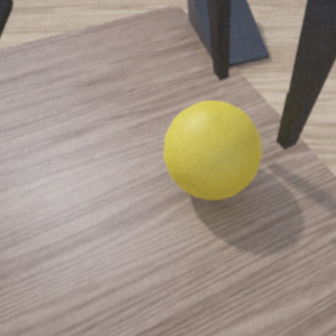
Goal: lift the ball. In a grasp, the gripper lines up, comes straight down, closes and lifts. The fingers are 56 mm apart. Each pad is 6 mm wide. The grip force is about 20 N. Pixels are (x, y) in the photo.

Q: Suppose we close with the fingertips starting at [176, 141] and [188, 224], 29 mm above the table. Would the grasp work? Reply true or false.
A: false
